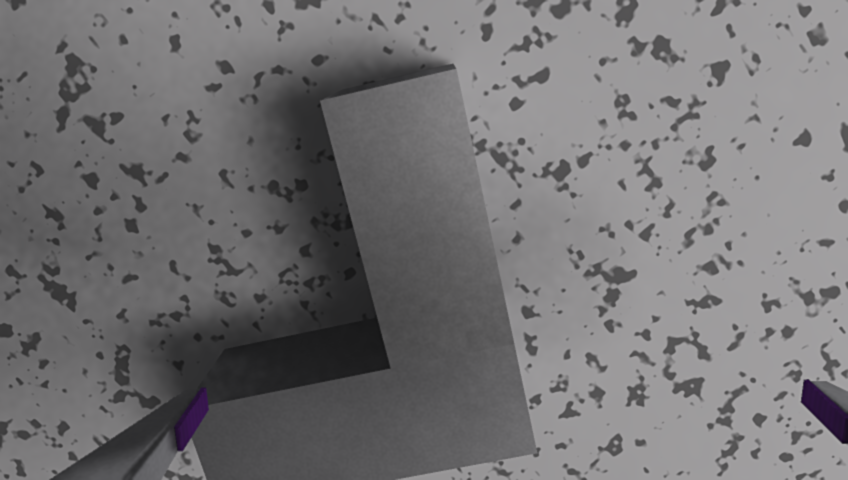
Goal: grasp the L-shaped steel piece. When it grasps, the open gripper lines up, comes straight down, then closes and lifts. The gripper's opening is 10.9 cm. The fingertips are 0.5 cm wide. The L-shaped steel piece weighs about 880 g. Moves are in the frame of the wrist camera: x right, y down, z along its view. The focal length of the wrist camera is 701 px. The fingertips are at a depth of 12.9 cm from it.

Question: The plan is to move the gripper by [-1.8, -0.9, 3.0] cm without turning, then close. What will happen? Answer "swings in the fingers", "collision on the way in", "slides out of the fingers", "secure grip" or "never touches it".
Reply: secure grip

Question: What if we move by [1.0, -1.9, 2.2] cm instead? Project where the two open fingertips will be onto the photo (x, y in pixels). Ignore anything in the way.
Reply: [286, 290] and [792, 281]

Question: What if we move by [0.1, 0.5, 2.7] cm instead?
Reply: [249, 395] and [739, 388]
